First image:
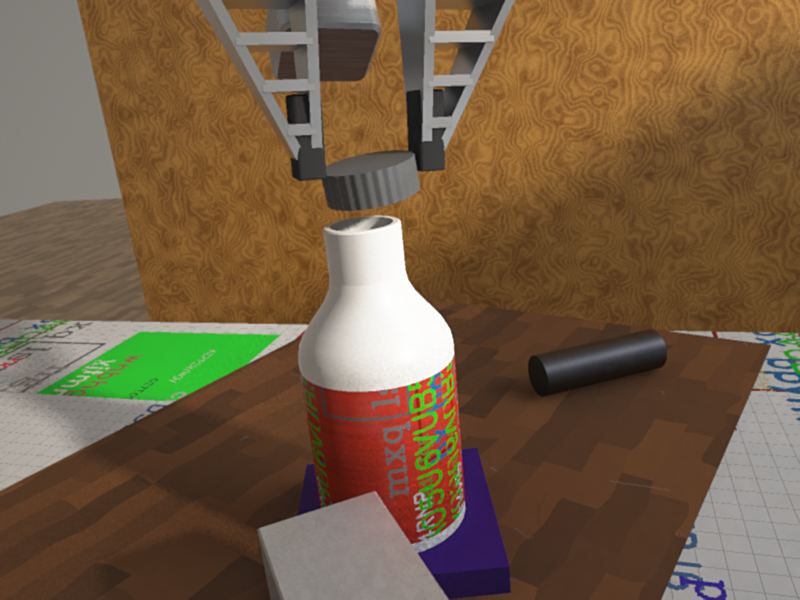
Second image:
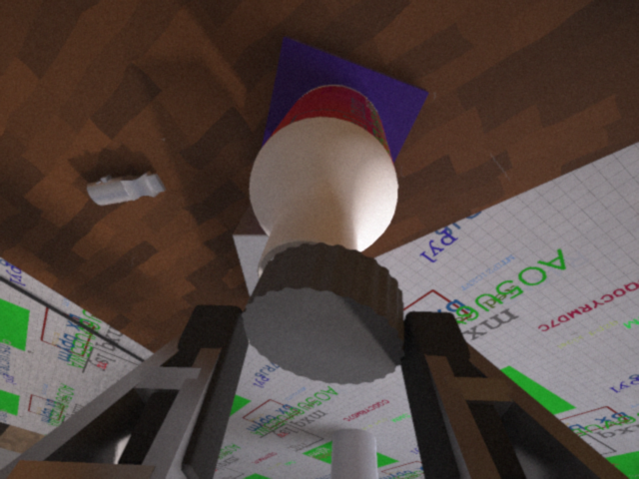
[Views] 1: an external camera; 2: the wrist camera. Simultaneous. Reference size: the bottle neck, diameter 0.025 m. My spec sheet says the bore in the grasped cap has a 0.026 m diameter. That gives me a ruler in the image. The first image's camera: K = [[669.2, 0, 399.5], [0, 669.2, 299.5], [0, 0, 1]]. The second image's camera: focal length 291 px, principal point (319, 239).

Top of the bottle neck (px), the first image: (361, 223)
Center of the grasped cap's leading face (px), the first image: (373, 196)
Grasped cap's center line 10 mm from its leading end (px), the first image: (367, 165)
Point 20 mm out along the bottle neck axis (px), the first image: (354, 161)
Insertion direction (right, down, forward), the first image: [0.09, 0.94, 0.32]
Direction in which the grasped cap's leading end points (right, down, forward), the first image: [0.18, 0.90, 0.39]
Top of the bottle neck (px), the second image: (307, 280)
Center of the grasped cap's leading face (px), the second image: (329, 297)
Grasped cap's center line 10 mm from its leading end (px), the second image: (320, 338)
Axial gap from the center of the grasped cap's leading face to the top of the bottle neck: 7.8 mm
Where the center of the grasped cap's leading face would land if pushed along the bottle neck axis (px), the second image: (331, 272)
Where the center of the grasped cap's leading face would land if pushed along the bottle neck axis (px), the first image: (376, 219)
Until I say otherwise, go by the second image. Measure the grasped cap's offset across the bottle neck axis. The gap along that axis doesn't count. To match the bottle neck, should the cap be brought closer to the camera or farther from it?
Farther
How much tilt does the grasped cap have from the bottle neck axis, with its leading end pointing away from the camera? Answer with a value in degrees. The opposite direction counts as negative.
-3
